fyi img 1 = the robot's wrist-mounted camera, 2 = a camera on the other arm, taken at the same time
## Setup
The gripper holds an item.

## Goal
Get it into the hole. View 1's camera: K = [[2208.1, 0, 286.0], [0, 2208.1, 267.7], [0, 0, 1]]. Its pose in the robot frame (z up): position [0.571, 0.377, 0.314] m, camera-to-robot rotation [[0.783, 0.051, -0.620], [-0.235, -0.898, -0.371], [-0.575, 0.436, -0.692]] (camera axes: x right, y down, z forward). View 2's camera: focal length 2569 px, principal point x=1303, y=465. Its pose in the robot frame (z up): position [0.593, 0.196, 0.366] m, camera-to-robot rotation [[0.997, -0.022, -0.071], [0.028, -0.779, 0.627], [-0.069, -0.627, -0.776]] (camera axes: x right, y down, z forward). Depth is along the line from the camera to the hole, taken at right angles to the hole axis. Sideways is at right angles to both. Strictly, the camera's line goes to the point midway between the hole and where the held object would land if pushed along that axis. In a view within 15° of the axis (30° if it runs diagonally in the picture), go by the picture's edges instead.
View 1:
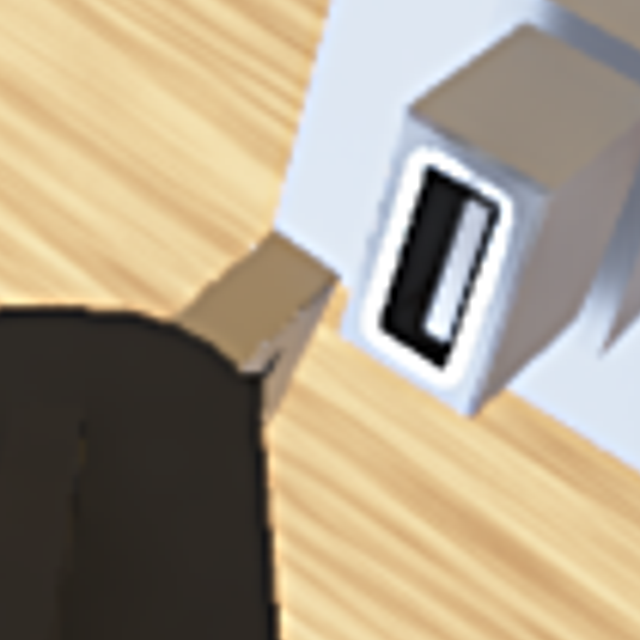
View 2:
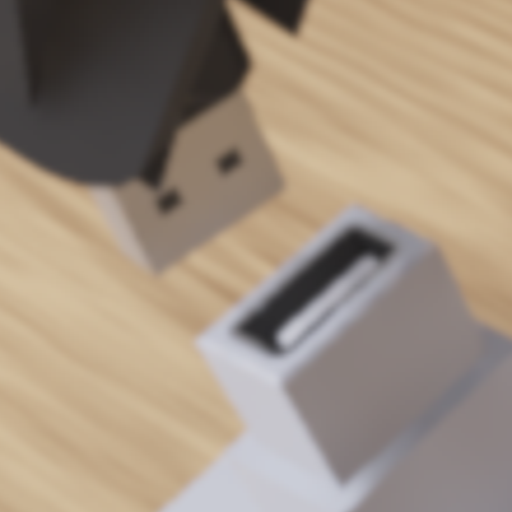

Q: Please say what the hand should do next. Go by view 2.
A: Tilt the item's rear end 2.6° left and 3.2° away from the camera, pivoting on its tip. Twist it 7.3° counterclockwise, as seen from its rear end. Move the item 5 mm right and 3 mm towards the camera. Then slide it straight in.

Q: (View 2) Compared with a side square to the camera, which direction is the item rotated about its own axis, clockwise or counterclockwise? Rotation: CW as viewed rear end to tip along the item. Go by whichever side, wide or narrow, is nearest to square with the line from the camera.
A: Counterclockwise

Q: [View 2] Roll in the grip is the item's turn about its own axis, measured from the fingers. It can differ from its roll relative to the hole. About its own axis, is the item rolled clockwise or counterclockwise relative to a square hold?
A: Clockwise
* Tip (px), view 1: x=275, y=324
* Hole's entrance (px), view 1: x=436, y=270
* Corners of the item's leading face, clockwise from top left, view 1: x=276, y=224, x=345, y=272, x=274, y=419, x=210, y=373
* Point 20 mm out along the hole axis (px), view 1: x=220, y=449
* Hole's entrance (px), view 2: x=316, y=288
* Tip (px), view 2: x=207, y=220
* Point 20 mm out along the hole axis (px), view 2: x=214, y=98
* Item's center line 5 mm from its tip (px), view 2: x=184, y=174
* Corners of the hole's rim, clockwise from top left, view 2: x=232, y=330, x=352, y=224, x=399, y=247, x=279, y=355
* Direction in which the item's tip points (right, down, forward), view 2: [0.00, 0.61, 0.79]
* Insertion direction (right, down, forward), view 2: [0.07, 0.63, 0.78]
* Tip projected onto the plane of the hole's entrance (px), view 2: x=246, y=289
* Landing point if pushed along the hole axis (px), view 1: x=353, y=263

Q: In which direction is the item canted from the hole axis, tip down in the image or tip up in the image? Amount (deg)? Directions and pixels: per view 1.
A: 3.1° up

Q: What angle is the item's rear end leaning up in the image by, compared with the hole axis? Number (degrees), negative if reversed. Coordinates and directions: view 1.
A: -3.1
